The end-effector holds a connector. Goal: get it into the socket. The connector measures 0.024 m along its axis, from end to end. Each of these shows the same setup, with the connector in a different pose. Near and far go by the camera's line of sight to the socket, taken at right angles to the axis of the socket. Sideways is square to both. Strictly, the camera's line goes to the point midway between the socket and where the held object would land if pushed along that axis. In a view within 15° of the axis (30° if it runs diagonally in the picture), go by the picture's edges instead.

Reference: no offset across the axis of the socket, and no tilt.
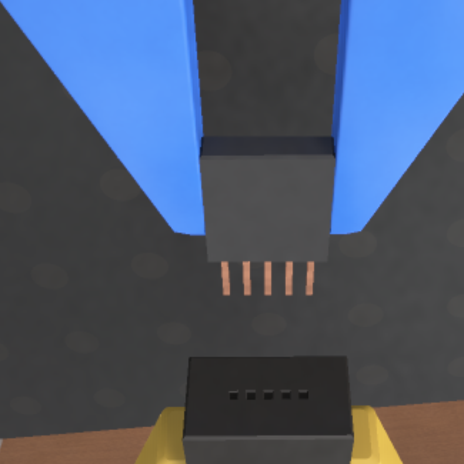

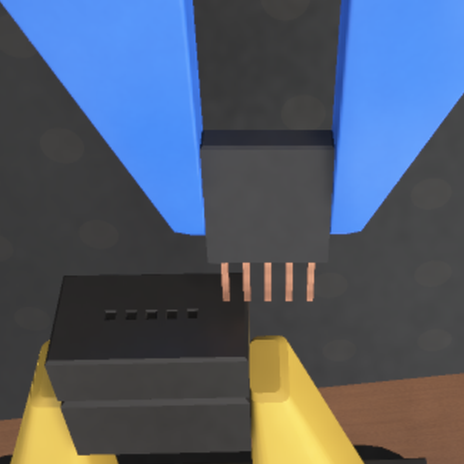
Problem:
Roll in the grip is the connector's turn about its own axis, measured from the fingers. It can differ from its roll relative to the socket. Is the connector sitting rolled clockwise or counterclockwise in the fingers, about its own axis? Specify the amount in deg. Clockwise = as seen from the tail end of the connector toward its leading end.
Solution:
0°

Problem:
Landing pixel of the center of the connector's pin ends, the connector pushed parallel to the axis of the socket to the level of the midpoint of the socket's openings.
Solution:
(268, 312)

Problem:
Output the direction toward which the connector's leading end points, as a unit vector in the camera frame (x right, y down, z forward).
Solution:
[-0.01, 0.76, 0.65]

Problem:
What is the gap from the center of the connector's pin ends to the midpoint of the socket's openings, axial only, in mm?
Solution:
2.7 mm

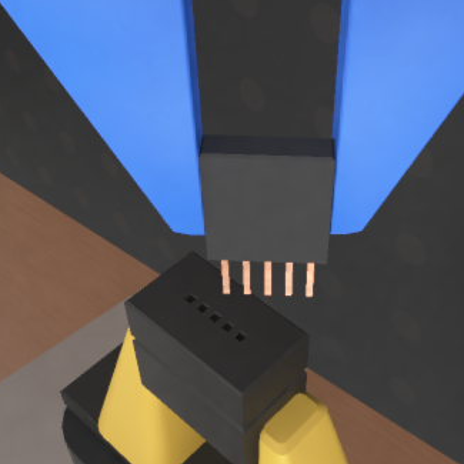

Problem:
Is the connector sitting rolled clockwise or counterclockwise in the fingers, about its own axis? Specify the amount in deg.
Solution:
clockwise, 3°

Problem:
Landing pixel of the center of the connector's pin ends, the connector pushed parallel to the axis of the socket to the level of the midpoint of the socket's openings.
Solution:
(268, 361)

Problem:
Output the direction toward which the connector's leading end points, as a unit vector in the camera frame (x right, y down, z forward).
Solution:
[-0.01, 0.69, 0.72]

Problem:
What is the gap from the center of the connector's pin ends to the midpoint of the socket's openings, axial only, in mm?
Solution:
15.1 mm

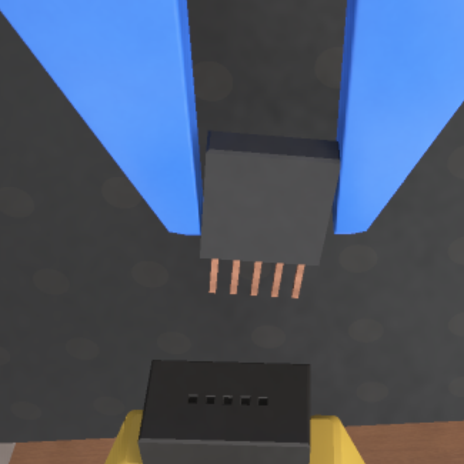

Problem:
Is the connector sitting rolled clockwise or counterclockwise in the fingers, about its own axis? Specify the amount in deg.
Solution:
0°

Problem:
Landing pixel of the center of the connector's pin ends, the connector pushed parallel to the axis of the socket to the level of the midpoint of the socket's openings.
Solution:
(256, 399)

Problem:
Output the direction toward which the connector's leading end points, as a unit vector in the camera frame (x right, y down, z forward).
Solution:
[-0.11, 0.70, 0.71]

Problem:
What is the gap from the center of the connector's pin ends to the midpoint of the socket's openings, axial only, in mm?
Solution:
23.8 mm

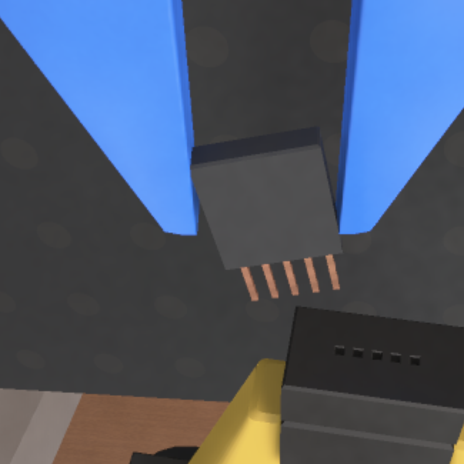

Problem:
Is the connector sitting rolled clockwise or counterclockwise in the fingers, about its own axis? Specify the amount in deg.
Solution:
0°

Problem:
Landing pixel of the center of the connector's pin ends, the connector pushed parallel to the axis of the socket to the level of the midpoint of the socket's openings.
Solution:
(293, 352)

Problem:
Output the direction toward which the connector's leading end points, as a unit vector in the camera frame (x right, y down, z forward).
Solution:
[0.20, 0.69, 0.69]

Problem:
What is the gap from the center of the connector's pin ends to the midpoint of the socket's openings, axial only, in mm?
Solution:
12.9 mm

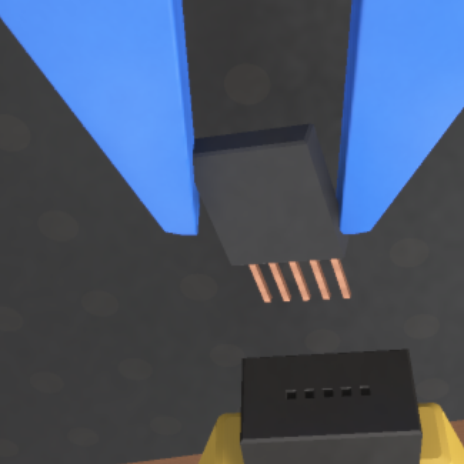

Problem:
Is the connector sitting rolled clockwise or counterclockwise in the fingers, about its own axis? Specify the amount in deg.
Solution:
clockwise, 14°

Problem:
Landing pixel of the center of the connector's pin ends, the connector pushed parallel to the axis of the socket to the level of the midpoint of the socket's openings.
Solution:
(314, 387)

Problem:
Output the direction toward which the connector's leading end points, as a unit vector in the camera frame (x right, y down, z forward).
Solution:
[0.29, 0.75, 0.60]

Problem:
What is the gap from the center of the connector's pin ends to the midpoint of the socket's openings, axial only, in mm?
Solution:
19.0 mm

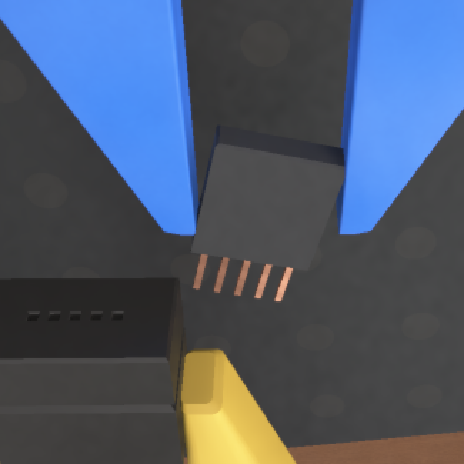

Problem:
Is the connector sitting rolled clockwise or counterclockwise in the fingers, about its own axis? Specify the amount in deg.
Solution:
0°

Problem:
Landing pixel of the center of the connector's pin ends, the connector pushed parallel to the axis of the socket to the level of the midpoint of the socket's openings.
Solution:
(237, 300)

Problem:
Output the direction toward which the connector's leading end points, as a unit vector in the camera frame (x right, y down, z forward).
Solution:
[-0.24, 0.69, 0.68]

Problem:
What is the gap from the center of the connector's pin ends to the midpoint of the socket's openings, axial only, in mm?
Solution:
1.4 mm

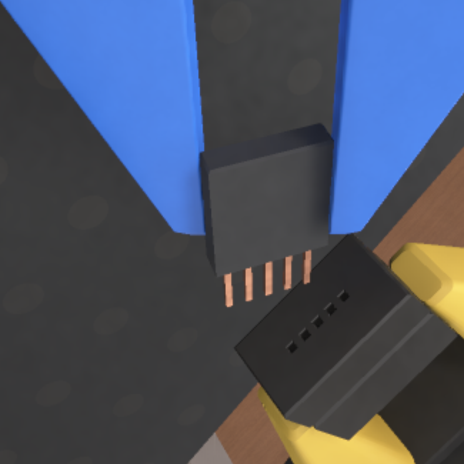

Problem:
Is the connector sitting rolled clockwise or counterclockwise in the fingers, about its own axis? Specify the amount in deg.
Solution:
counterclockwise, 21°

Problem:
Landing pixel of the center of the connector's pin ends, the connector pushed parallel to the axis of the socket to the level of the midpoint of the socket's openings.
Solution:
(317, 322)

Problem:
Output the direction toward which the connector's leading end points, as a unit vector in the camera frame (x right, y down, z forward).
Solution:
[-0.01, 0.69, 0.72]

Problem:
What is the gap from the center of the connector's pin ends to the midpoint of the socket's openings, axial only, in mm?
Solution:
14.6 mm
